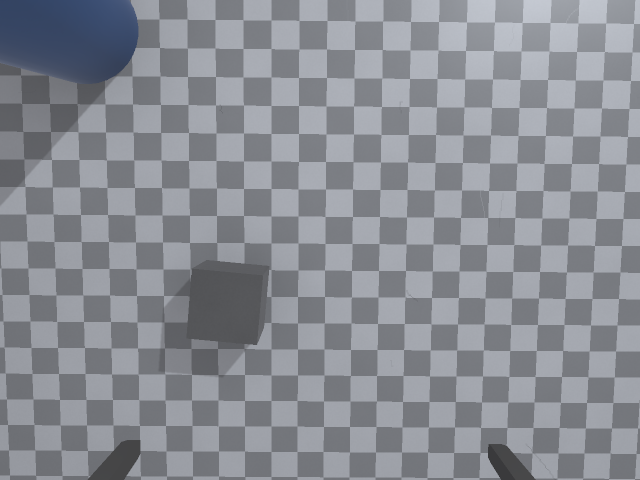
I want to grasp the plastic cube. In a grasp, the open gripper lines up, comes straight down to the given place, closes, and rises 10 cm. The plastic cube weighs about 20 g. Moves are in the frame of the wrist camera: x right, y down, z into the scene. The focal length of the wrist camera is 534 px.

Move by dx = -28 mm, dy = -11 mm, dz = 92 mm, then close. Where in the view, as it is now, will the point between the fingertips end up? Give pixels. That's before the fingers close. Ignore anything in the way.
(250, 336)

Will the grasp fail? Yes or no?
Yes

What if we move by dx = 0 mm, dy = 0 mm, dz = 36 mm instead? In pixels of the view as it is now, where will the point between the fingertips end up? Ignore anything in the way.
(315, 403)

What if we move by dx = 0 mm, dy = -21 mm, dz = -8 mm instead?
(314, 370)

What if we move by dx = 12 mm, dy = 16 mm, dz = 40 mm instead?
(353, 449)

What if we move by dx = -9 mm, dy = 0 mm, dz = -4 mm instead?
(275, 454)

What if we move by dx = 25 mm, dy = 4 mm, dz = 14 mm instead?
(406, 441)
